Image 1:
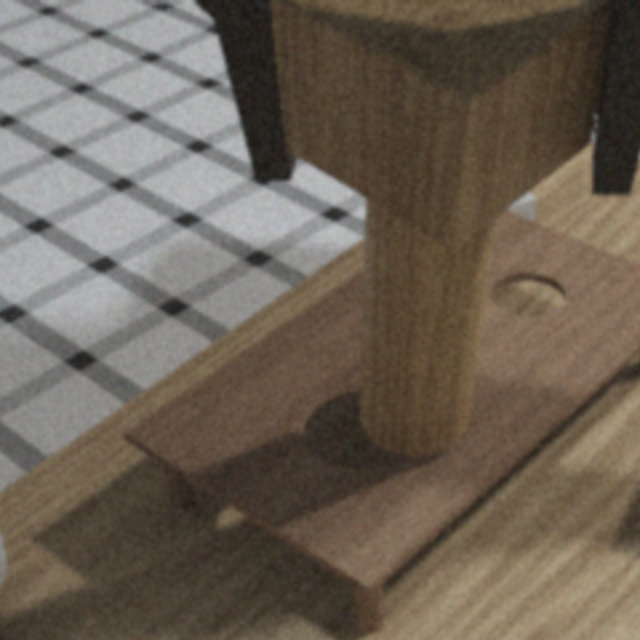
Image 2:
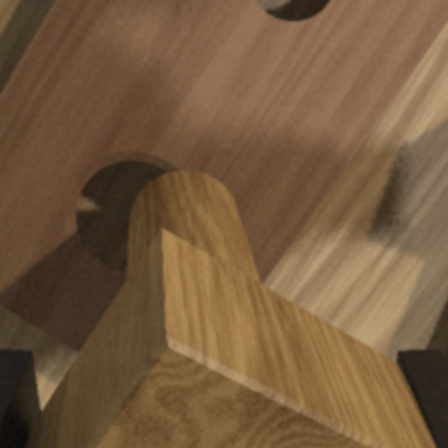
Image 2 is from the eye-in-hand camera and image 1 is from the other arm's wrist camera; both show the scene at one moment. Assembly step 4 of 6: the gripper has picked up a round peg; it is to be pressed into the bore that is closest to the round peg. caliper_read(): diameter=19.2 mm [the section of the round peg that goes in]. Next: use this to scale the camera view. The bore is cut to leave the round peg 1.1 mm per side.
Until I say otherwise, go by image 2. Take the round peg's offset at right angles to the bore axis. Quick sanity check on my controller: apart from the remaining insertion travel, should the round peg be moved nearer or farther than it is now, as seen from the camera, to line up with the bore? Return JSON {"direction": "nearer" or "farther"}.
{"direction": "farther"}
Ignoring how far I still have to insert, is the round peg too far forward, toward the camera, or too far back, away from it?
It's too far forward.
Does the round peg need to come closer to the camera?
No.
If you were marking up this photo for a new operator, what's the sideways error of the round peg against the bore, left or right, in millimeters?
Right, 9.1 mm
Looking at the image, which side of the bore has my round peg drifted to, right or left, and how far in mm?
Right, 9.1 mm
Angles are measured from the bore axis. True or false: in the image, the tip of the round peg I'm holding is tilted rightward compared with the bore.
False
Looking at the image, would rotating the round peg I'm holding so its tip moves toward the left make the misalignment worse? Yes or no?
Yes
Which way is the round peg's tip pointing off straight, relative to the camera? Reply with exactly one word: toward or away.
toward
